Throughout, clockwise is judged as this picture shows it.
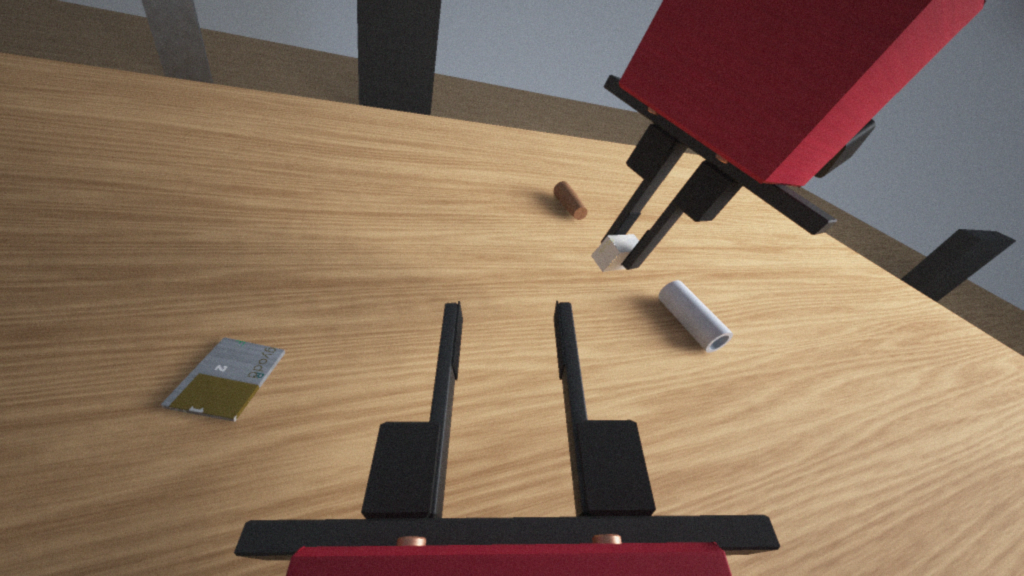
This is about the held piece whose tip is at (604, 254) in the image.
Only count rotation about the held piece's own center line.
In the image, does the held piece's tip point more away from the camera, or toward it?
toward
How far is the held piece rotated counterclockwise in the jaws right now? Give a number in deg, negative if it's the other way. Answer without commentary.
-6
